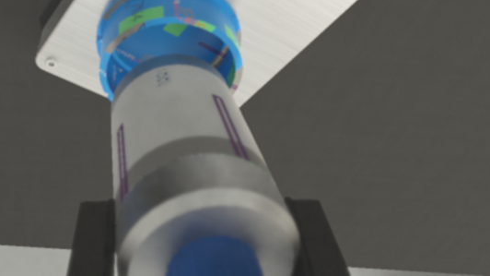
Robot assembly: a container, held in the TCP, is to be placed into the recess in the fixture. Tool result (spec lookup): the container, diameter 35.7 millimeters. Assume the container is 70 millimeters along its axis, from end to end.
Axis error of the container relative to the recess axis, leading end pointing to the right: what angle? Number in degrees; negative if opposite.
-6
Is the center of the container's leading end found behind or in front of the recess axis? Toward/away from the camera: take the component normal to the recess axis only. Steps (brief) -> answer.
Leading end at x=170, y=104, recess at x=170, y=74
Gap along the axis ≈ 6.9 mm
Pushed straight in, it lands at x=169, y=88
Its miss has a component of 13.1 px away from the viewer
Scale that way ≈ 2.34 px/mm
Offset = 13.1 / 2.34 = 5.6 mm
Final answer: behind
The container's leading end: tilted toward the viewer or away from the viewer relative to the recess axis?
away
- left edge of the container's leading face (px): x=118, y=110
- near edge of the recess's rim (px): x=167, y=23
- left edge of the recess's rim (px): x=106, y=79
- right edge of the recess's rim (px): x=235, y=70
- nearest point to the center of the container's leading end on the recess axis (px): x=172, y=91
